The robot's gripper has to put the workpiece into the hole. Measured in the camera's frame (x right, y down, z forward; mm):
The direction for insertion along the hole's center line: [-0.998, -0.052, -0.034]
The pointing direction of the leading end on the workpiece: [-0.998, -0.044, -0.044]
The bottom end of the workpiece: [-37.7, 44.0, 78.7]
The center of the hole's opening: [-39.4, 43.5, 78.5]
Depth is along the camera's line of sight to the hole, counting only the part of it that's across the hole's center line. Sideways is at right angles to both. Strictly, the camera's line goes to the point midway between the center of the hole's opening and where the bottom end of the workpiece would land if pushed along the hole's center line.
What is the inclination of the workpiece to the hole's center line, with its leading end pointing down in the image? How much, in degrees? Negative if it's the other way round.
1
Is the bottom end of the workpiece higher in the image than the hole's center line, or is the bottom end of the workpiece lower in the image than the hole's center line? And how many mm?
lower, 0.2 mm
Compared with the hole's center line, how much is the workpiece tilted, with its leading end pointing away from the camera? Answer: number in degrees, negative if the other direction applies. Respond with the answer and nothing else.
0
